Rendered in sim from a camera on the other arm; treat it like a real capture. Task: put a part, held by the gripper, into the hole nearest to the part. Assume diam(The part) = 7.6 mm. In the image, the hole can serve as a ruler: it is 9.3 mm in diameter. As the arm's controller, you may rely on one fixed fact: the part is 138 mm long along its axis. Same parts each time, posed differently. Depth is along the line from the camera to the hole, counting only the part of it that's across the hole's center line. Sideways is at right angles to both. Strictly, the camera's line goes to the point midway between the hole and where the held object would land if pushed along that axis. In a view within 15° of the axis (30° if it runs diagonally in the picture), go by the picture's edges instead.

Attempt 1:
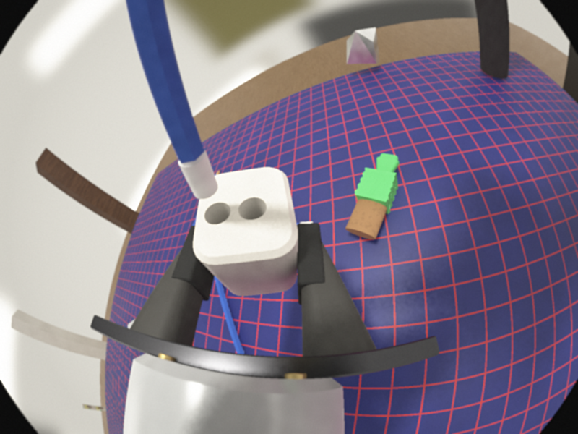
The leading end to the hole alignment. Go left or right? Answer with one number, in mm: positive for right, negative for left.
0.0
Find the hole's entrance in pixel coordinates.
x=217, y=212
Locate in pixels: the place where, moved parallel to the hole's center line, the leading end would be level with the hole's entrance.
x=217, y=212
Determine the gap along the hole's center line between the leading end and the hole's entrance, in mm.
10.3 mm

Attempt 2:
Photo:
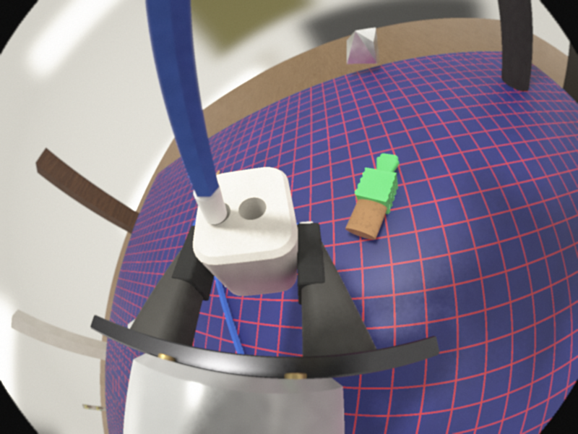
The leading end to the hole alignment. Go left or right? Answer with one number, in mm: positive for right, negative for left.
0.8
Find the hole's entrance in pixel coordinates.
x=217, y=212
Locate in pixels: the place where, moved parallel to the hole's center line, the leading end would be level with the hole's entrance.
x=216, y=217
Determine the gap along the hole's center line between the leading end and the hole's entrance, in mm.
1.1 mm
